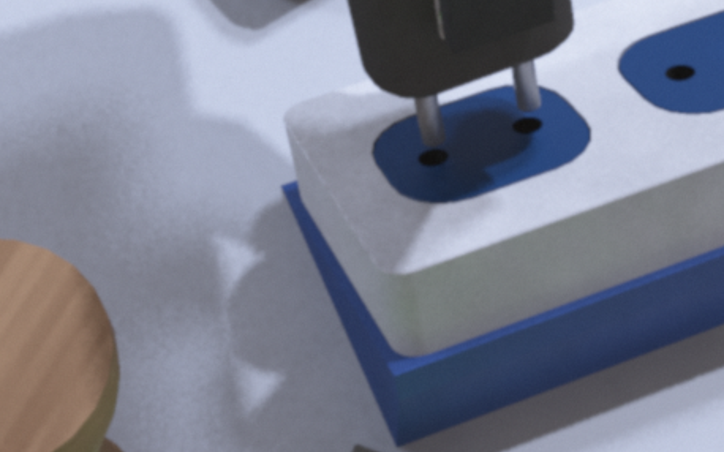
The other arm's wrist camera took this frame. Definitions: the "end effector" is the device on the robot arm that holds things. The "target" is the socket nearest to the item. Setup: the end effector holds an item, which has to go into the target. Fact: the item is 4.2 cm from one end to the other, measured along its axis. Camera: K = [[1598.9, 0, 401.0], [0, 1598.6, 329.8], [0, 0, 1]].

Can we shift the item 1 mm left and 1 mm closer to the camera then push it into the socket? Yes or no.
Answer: No. Swing the item's back end 2 degrees right, pivoting on its tip. Then make that move, and guide it straight in.

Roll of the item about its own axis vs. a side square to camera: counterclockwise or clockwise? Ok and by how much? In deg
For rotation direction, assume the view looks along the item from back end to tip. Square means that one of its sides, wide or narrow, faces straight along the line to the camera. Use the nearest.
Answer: 17 degrees counterclockwise
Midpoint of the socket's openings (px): (480, 141)
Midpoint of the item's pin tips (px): (482, 124)
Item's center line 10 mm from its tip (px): (473, 78)
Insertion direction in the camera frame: [0.14, 0.75, 0.65]
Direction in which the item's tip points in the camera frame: [0.18, 0.75, 0.64]
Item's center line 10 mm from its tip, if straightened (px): (476, 78)
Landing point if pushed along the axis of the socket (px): (483, 137)
